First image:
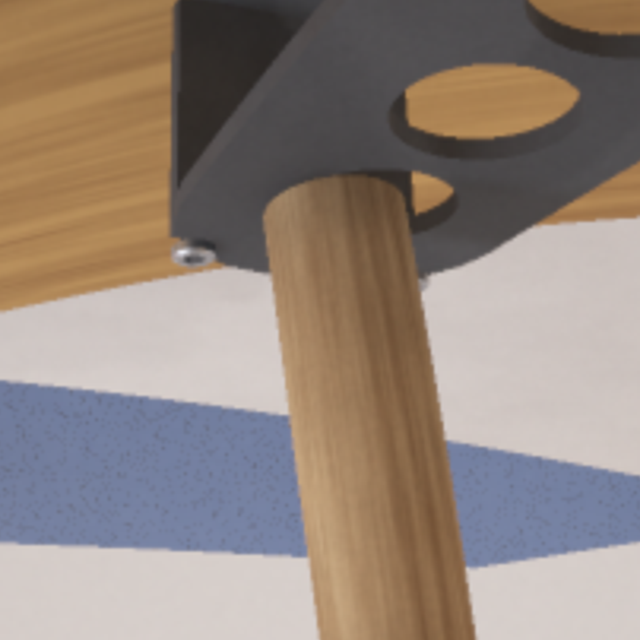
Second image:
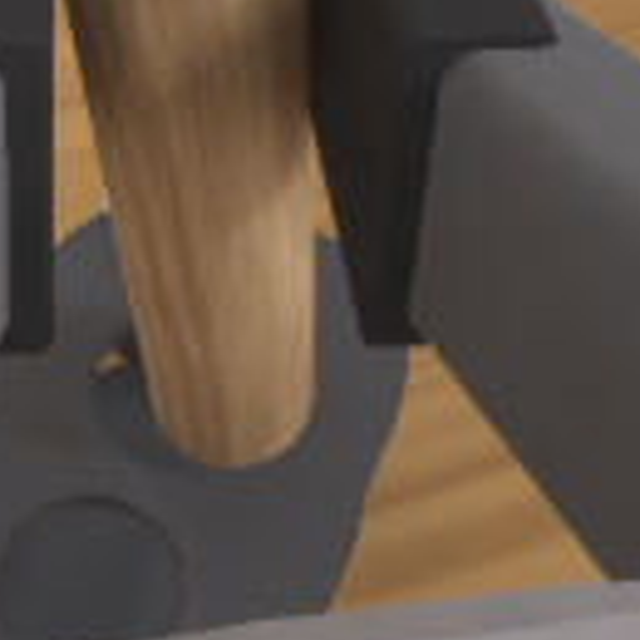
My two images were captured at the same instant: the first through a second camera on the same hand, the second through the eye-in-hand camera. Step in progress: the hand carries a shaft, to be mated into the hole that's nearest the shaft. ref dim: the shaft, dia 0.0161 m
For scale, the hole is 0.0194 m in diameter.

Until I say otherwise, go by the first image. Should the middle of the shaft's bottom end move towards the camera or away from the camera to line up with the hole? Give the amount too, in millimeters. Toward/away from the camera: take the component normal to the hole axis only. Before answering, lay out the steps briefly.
The first image: leading end at (334, 211), hole at (374, 206)
The second image: leading end at (232, 394), hole at (185, 389)
Let g be the gap along the axis, d the offset away from the first image's camera, and s the offset to the right in the first image
s ≈ -4.6 mm
In the first image it looks 0.3 mm out along the axis: 0.9 g + 0.43 d + 0.01 s = 0.3
In the second image it looks -0.3 mm out along the axis: 0.43 g + 0.89 d - 0.13 s = -0.3
Solving: g = 1.1 mm, d = -1.6 mm
Final answer: 1.6 mm away
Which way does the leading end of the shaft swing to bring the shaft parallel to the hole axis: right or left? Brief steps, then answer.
Leading end at (334, 211)
30 mm back along its center line: (371, 457)
If it were straight, that would be at (345, 463)
The difference has a component of 26.9 px right
At about 9.38 px/mm, that's 26.9 / 9.38 = 2.9 mm
Its rear end leans asin(2.9 / 30) = 6° that way, so its leading end points left
Final answer: Right
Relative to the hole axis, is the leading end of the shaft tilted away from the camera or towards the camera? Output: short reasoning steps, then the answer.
If it were straight, the shaft would be seen about 65° from end-on
It's seen about 61° from end-on
Its rear end leans 65 - 61 = 4° towards the camera, so its leading end points away from the camera
Final answer: Away
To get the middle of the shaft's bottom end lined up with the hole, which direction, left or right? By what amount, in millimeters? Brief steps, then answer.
Leading end at (334, 211), hole at (374, 206)
Gap along the axis ≈ 1.0 mm
Pushed straight in, it lands at (333, 203)
Its miss has a component of 40.7 px left
Scale that way ≈ 8.76 px/mm
Offset = 40.7 / 8.76 = 4.6 mm
Final answer: 4.6 mm right
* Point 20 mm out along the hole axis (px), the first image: (383, 368)
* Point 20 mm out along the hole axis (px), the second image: (191, 297)
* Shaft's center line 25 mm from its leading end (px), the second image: (221, 292)
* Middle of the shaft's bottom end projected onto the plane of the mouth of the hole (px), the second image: (231, 398)
